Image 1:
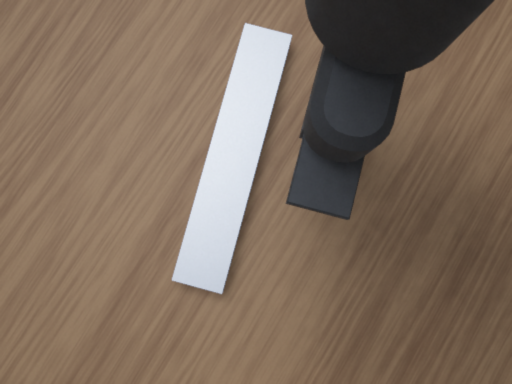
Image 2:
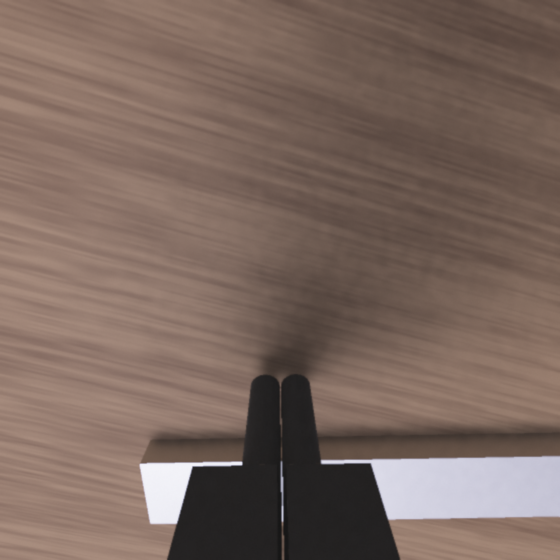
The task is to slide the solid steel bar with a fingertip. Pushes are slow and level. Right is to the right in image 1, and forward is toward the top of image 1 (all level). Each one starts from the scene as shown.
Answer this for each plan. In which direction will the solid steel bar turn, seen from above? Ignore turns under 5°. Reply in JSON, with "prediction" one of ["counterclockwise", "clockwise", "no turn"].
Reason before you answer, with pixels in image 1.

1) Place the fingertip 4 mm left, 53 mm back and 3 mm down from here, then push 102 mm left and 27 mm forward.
Center of mass: (234, 155)
Path: (310, 208) to (153, 166)
Looking along the push, its line passes 21 mm left of the center of mass.
Pushing on the left turns it clockwise.
Answer: {"prediction": "clockwise"}

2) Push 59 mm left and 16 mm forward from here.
Center of mass: (234, 155)
Path: (315, 127) to (225, 104)
Looking along the push, its line passes 31 mm right of the center of mass.
Pushing on the right turns it counterclockwise.
Answer: {"prediction": "counterclockwise"}

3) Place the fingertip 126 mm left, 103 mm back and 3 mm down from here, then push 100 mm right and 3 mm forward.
Center of mass: (234, 155)
Path: (118, 287) to (276, 282)
Looking along the push, its line passes 83 mm right of the center of mass.
Pushing on the right turns it counterclockwise.
Answer: {"prediction": "counterclockwise"}

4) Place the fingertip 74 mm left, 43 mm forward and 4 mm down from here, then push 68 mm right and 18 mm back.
Center of mass: (234, 155)
Path: (204, 66) to (305, 92)
Looking along the push, its line passes 54 mm left of the center of mass.
Pushing on the left turns it clockwise.
Answer: {"prediction": "clockwise"}

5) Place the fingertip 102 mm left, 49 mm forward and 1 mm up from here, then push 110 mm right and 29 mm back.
Center of mass: (234, 155)
Path: (161, 54) to (327, 97)
Looking along the push, its line passes 53 mm left of the center of mass.
Pushing on the left turns it clockwise.
Answer: {"prediction": "clockwise"}

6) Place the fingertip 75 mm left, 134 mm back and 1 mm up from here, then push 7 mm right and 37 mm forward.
Center of mass: (234, 155)
Path: (196, 338) to (209, 277)
Looking along the push, its line passes 1 mm right of the center of mass.
That leaves almost no lever to turn it.
Answer: {"prediction": "no turn"}
